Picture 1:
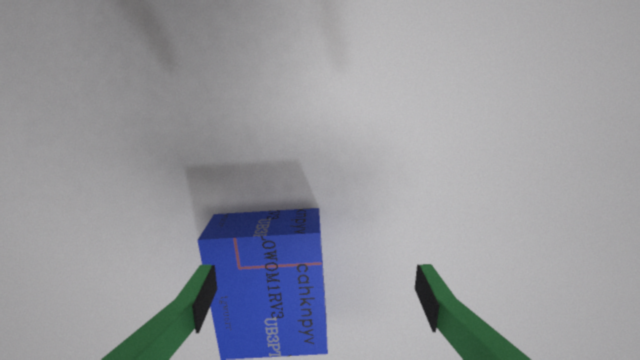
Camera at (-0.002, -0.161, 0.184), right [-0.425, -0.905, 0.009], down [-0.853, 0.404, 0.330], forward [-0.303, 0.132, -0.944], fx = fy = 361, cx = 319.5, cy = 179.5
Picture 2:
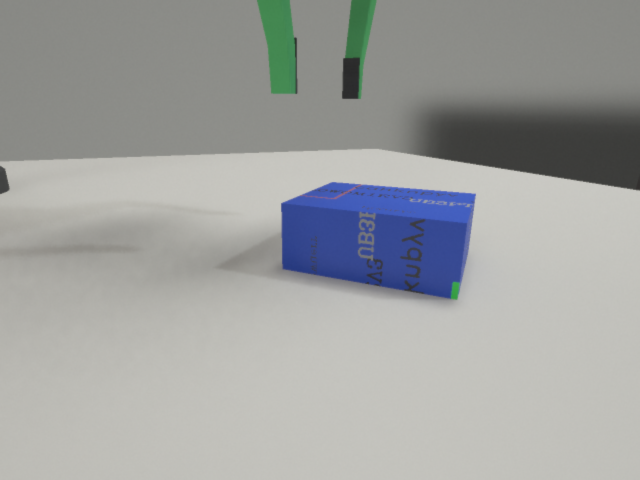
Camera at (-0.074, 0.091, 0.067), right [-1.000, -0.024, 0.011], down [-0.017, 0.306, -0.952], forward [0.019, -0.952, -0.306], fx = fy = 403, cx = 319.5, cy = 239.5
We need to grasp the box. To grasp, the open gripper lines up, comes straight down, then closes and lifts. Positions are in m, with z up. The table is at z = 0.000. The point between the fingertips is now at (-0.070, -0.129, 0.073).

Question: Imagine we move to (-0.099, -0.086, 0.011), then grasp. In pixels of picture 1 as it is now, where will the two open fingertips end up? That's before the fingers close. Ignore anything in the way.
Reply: (204, 279) and (331, 279)

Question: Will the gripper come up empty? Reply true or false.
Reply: false
